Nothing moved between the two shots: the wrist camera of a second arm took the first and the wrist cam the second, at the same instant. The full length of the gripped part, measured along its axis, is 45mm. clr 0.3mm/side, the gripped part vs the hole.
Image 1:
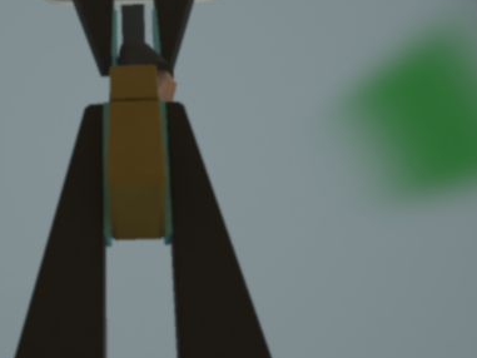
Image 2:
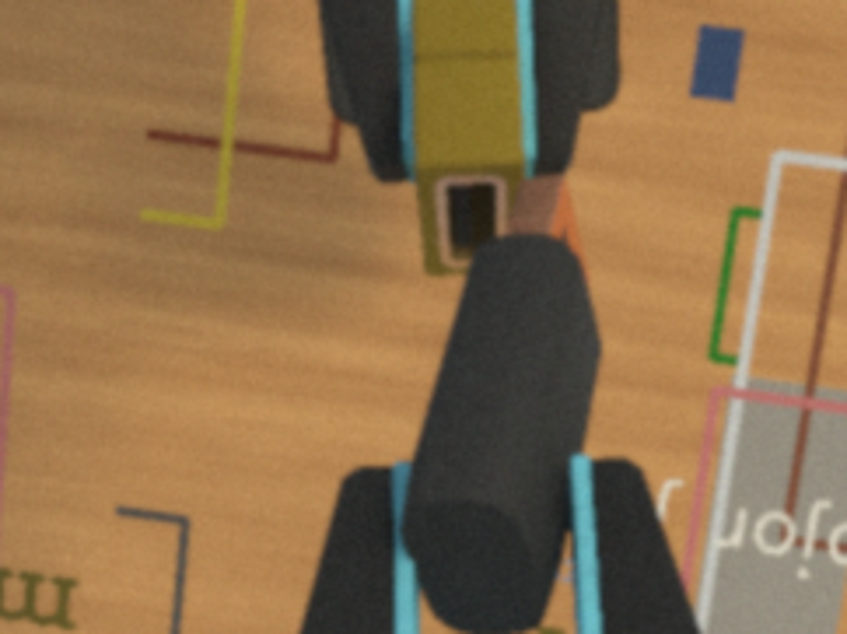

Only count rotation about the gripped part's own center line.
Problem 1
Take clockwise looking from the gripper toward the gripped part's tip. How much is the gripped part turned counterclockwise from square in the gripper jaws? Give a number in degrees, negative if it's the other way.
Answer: +13
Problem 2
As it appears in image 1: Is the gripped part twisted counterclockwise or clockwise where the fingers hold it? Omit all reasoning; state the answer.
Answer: Clockwise
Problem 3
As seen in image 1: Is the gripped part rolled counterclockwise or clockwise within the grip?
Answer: Clockwise
